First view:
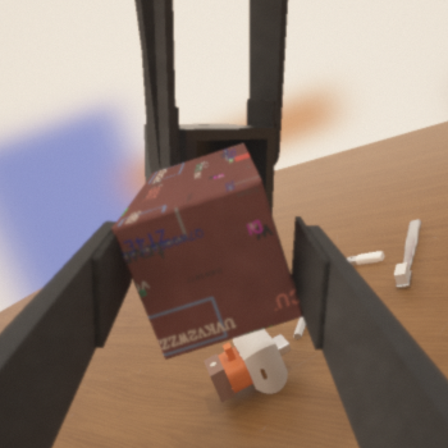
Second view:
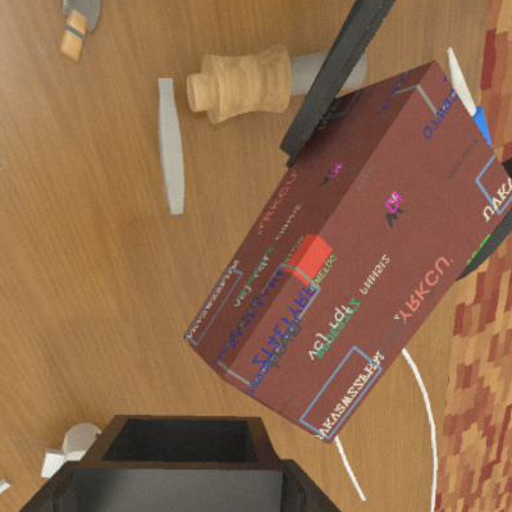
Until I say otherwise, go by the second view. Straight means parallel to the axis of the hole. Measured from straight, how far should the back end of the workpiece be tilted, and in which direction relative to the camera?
3°, toward the camera

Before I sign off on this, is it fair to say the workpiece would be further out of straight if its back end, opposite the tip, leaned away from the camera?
Yes

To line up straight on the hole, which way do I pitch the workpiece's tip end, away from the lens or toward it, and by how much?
Away from the lens, 3°

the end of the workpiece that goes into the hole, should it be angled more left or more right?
right

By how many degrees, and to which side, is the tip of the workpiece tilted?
33° to the left

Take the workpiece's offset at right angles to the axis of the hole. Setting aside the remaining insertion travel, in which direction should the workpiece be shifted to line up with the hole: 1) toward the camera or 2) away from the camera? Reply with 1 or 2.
1

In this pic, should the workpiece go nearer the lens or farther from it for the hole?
Nearer

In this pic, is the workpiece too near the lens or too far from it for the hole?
Too far

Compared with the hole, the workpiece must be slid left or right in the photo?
Left
